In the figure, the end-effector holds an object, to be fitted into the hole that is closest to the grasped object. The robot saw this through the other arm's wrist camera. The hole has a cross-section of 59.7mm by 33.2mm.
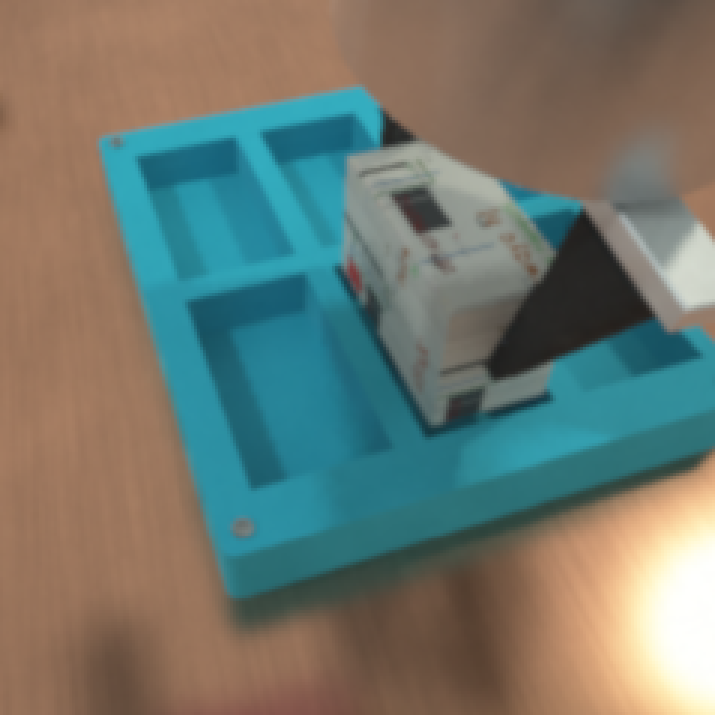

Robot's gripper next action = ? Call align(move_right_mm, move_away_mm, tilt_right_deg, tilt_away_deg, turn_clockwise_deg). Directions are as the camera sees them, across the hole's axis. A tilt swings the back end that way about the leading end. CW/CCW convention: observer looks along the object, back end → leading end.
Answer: align(0.0, 0.0, 0, 0, 0)

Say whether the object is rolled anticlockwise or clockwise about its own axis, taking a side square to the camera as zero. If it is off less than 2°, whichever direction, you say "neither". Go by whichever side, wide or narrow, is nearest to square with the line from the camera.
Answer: Anticlockwise

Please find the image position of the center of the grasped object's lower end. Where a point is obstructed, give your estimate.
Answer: [435, 327]

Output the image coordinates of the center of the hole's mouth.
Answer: [435, 328]

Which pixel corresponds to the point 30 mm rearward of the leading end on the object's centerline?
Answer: [449, 238]

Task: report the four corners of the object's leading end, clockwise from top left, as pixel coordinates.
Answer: [346, 270], [438, 248], [537, 393], [432, 424]

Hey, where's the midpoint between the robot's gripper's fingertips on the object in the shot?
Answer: [441, 260]

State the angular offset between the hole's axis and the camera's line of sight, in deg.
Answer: 43°

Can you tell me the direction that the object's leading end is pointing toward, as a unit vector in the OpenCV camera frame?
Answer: [0.02, 0.71, 0.71]

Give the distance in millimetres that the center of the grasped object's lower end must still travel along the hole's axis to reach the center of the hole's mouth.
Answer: 0.2 mm

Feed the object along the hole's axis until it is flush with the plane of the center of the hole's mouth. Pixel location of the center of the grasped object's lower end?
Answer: [435, 328]
